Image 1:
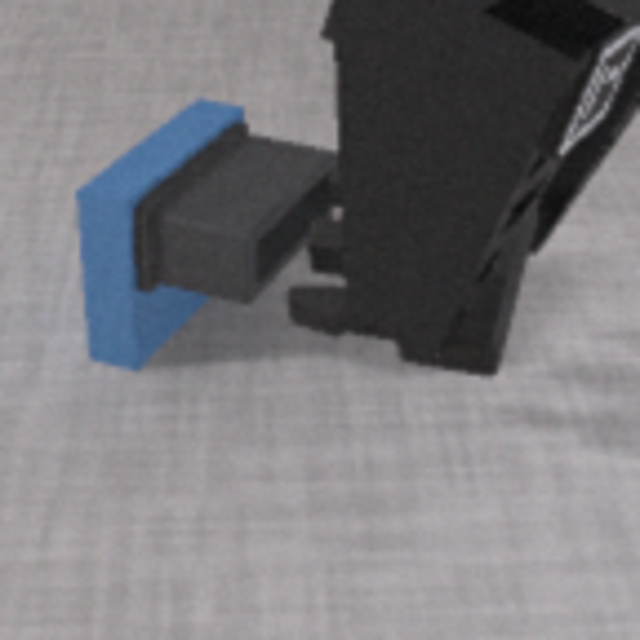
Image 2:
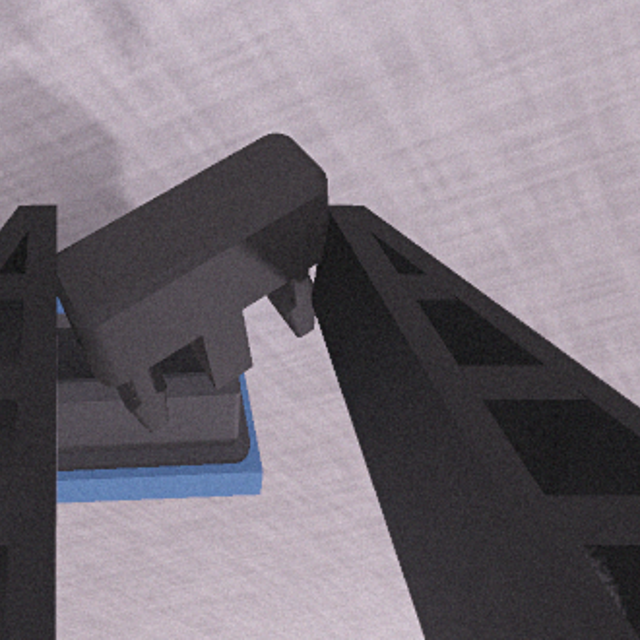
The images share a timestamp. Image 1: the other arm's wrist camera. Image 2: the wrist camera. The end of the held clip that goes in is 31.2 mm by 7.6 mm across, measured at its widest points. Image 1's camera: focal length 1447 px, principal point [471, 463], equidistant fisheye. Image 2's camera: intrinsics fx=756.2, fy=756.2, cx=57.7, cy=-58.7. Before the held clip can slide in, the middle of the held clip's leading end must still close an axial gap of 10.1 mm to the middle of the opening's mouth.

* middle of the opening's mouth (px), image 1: [295, 224]
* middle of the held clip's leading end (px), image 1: [312, 243]
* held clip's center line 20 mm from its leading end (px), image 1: [431, 263]
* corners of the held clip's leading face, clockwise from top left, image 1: [333, 165], [337, 194], [291, 325], [285, 297]
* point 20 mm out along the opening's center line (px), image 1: [401, 248]
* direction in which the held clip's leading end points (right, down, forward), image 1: [-0.98, -0.19, 0.11]
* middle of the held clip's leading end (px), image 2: [219, 356]
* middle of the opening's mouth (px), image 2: [115, 351]
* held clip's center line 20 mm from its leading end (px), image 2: [202, 282]
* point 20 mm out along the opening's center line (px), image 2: [106, 285]
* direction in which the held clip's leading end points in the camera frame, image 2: [0.24, 0.79, 0.57]
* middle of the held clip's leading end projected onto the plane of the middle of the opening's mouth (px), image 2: [219, 387]
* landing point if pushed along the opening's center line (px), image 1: [257, 231]

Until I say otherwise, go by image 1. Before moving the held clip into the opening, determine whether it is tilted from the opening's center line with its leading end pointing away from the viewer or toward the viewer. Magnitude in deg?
6° toward

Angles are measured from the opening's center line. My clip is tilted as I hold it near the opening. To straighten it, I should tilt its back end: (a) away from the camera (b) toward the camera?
b

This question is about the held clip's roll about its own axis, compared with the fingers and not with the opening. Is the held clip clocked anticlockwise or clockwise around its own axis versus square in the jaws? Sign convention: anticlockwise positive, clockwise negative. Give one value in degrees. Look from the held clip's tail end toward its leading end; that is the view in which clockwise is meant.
24

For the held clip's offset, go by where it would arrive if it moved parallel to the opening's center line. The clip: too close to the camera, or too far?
Too close

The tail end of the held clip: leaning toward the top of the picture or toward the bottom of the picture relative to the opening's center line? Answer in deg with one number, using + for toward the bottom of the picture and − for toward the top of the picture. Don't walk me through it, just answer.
-3

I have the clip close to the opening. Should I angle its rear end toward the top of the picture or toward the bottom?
Bottom

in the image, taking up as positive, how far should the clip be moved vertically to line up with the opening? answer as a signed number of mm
+3 mm

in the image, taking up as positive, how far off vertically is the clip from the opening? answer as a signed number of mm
-3 mm

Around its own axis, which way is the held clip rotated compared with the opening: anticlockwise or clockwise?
anticlockwise

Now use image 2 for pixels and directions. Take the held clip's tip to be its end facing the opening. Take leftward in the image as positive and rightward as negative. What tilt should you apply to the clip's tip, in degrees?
7°

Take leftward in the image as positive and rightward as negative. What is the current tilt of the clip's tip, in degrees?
-7°
